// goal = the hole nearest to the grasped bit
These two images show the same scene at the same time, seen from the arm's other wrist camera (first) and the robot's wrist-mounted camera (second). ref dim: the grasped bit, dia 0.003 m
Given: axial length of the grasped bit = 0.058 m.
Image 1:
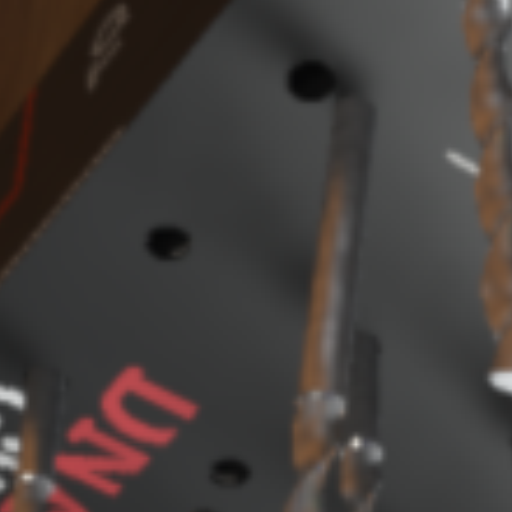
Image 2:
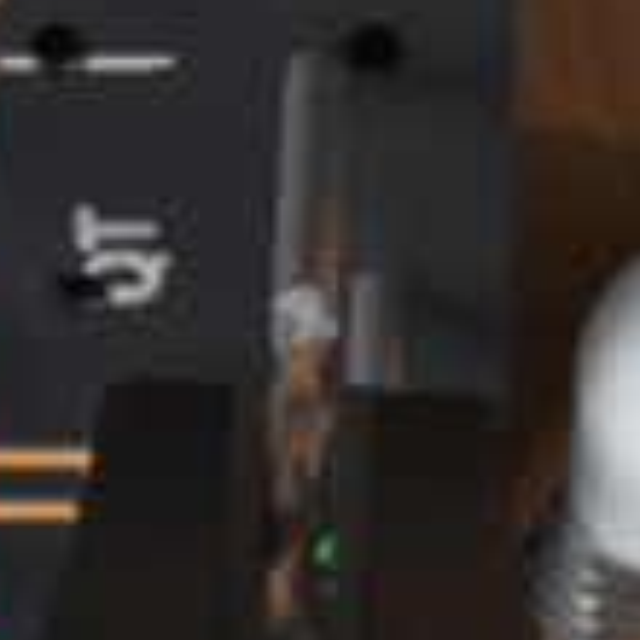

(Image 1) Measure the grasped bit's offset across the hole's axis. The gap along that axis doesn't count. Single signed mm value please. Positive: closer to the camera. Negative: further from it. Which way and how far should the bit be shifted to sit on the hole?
1.5
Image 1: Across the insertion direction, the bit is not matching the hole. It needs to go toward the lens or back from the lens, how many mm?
Toward the lens, 1.5 mm.
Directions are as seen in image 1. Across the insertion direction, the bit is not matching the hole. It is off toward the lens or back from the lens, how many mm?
Back from the lens, 1.5 mm.
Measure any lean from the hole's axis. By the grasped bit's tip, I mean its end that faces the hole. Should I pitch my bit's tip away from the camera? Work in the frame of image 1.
Yes.
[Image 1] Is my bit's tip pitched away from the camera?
No.
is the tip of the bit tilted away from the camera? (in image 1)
no
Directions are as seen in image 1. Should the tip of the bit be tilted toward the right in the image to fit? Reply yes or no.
no
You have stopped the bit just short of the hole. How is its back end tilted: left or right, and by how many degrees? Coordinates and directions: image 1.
Left, 5°
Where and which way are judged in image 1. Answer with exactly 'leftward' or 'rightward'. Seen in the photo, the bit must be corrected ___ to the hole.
leftward
